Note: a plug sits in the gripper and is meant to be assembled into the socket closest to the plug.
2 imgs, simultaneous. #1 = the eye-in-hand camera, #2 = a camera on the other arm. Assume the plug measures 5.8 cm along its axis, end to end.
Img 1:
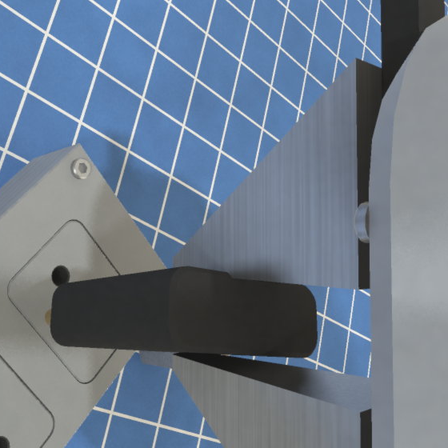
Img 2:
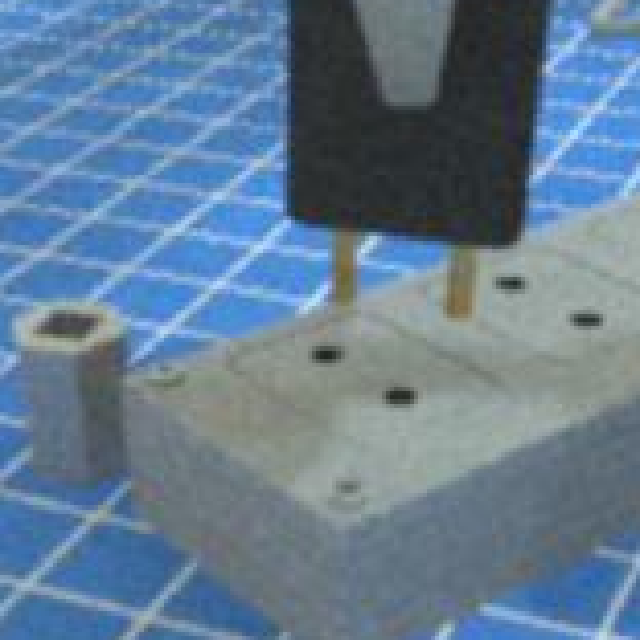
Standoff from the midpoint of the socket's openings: 10 mm
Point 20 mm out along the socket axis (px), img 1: [124, 303]
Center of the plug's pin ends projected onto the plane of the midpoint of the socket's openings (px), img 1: [62, 318]
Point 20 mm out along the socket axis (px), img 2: [362, 263]
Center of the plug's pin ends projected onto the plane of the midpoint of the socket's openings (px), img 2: [399, 363]
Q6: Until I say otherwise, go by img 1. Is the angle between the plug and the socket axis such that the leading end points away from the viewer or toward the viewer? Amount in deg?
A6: 3.5 degrees away
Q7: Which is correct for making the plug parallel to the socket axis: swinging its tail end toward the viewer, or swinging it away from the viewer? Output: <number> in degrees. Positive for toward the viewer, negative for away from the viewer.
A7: -3.5
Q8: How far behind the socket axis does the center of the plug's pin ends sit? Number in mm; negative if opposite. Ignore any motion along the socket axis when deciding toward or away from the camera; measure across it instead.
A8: -5
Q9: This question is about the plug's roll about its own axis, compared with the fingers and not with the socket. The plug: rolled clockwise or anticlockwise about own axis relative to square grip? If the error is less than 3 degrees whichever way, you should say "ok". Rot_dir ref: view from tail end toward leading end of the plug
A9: Clockwise
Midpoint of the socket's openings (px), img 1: [80, 300]
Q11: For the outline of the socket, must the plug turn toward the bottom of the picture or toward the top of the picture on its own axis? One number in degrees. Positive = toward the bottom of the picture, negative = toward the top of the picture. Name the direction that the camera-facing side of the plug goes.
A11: -40.3
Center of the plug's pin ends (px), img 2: [399, 307]
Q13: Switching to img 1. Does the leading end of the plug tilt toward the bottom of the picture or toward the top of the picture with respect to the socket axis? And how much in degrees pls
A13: 4.0 degrees down
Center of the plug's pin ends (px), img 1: [83, 320]
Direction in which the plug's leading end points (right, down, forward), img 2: [-0.02, 0.77, 0.64]
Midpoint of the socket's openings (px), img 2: [362, 375]
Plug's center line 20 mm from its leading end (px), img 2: [406, 195]
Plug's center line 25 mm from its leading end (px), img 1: [141, 318]
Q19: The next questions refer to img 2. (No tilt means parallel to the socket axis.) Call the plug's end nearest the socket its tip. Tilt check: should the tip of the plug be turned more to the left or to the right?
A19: right
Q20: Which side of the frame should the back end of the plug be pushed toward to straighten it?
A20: Left
